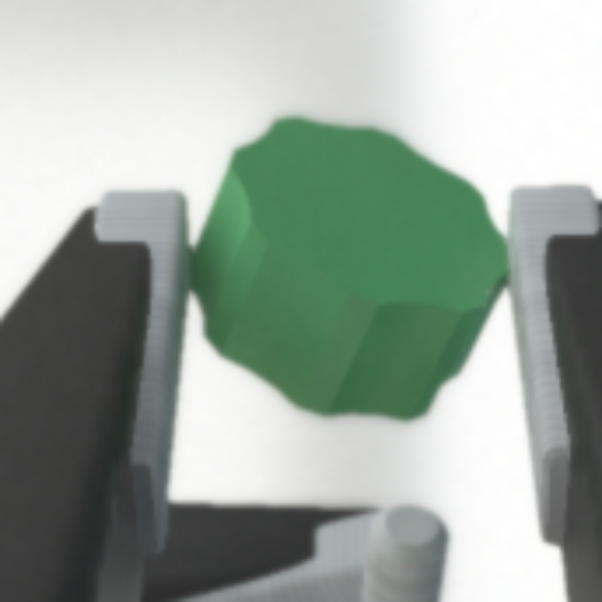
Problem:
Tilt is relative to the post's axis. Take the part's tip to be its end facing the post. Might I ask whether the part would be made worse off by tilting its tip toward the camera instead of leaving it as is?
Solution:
Yes
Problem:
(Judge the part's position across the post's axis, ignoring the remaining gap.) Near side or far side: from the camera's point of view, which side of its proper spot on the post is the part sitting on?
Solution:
Near side
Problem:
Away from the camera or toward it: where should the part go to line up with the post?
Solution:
Away from it
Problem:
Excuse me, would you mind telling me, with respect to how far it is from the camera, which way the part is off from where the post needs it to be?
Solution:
Too near the camera
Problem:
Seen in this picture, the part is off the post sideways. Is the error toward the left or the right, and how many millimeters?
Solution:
Toward the left, 10.7 mm
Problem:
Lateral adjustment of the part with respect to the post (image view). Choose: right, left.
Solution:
Right
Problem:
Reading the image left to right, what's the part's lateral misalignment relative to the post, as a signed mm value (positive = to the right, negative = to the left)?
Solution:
-10.7 mm
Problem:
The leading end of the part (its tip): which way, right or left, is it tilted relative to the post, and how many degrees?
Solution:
Left, 16°
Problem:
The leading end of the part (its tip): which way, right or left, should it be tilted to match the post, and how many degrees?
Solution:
Right, 16°
